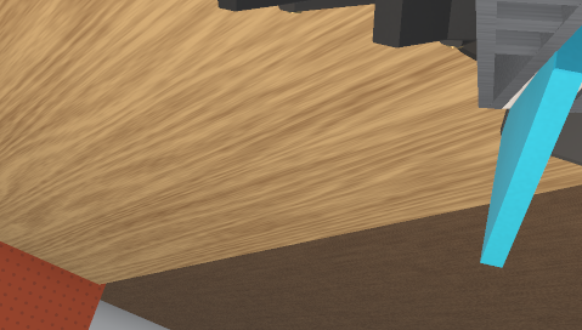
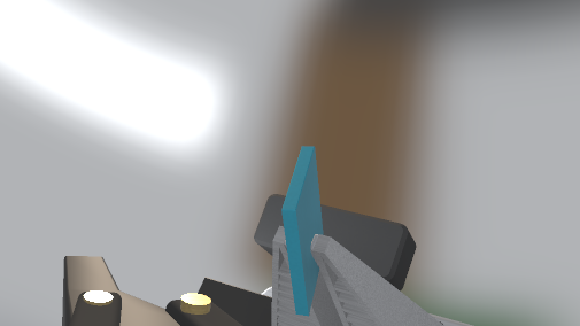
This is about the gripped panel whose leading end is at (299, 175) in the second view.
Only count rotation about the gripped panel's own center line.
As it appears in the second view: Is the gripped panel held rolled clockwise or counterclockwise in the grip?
Counterclockwise
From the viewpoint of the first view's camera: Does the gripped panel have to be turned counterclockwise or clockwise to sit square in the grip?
Counterclockwise
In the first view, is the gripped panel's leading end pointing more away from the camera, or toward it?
Away
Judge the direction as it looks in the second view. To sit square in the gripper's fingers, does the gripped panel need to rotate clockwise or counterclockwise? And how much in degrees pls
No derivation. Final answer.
Clockwise, 15°
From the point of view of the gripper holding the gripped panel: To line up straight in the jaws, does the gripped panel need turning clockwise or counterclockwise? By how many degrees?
Counterclockwise, 15°
